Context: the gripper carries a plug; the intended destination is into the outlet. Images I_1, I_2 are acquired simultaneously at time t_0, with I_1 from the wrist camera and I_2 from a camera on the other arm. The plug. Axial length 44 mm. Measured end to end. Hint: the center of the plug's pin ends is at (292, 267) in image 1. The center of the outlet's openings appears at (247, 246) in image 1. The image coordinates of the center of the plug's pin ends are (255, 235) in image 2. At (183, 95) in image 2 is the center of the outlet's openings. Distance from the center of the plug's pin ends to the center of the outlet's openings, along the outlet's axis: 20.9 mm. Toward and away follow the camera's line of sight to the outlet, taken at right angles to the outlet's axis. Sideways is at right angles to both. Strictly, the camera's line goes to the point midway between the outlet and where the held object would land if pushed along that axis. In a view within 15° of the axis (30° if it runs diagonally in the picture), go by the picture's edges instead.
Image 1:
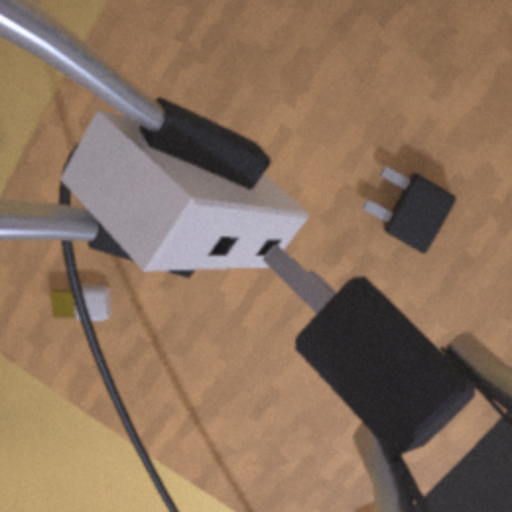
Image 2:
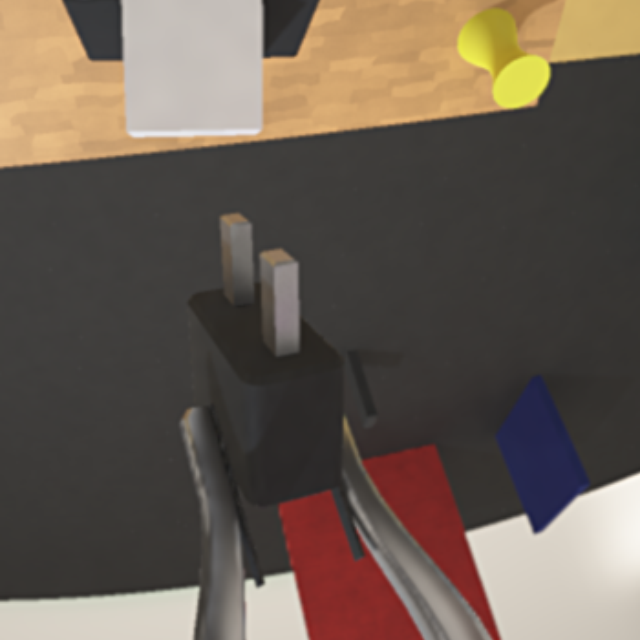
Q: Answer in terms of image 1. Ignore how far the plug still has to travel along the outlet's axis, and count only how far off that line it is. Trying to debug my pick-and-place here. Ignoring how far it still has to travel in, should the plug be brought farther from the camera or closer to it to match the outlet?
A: Farther

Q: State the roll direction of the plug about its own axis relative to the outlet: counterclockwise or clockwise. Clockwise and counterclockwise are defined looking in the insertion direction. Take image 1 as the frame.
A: clockwise

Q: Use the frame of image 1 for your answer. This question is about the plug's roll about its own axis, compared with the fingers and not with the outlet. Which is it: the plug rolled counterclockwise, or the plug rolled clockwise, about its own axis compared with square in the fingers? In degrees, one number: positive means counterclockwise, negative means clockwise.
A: 1

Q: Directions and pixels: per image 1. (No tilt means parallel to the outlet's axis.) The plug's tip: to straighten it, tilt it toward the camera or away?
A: Toward, by 3°.
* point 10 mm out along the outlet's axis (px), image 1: (273, 273)
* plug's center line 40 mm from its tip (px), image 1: (429, 406)
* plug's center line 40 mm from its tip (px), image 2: (262, 429)
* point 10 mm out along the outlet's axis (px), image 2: (184, 146)
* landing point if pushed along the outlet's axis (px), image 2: (255, 117)
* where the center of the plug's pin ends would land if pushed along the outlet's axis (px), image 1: (228, 204)

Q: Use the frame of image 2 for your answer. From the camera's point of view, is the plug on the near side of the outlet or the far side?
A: The near side.

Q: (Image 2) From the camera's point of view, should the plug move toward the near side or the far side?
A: Toward the far side.
